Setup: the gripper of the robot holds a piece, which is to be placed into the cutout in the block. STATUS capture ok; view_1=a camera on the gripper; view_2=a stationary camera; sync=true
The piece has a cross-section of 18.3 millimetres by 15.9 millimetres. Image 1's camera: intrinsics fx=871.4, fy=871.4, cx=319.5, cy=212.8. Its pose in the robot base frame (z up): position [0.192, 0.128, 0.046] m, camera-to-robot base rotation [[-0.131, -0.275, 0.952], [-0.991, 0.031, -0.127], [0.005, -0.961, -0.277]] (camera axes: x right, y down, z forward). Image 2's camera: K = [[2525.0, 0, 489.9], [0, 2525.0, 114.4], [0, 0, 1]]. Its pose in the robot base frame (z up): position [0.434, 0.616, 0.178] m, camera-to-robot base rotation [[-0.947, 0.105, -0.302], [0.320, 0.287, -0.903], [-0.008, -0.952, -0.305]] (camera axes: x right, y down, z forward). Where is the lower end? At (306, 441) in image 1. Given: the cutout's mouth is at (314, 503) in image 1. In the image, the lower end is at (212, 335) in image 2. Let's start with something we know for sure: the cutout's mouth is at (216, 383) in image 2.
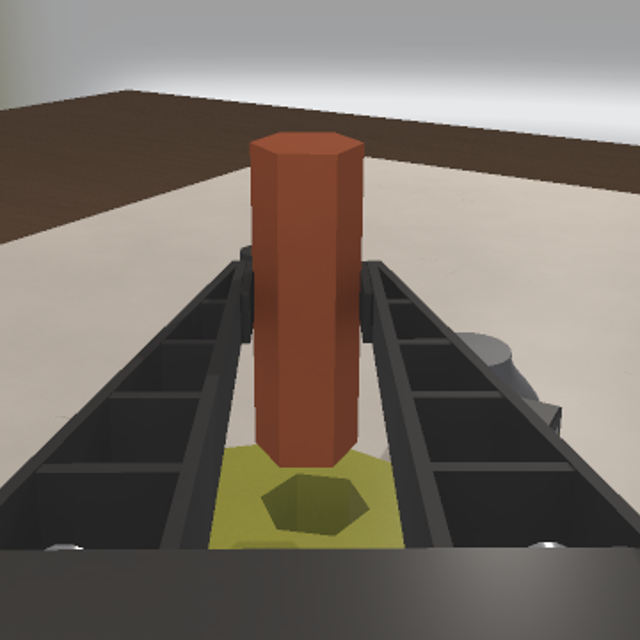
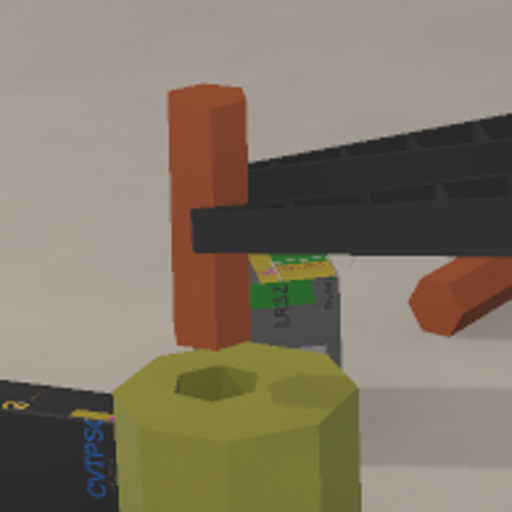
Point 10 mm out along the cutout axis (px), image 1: (315, 454)
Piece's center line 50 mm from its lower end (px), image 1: (307, 171)
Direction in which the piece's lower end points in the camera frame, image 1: [-0.01, 0.95, 0.30]
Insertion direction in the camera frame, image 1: [-0.01, 0.96, 0.28]
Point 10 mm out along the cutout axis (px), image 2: (214, 341)
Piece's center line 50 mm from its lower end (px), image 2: (207, 117)
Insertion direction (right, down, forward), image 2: [0.01, 0.95, 0.31]
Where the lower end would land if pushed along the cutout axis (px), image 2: (214, 386)
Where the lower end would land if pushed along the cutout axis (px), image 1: (306, 501)

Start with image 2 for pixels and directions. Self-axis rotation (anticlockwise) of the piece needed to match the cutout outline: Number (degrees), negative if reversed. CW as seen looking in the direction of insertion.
-11

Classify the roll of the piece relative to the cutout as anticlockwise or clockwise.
Anticlockwise

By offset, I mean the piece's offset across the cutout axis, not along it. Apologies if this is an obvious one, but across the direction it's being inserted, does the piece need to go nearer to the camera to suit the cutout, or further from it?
further

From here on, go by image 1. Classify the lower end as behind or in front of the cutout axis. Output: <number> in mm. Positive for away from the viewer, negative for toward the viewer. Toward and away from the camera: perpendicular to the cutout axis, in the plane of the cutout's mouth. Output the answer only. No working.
1
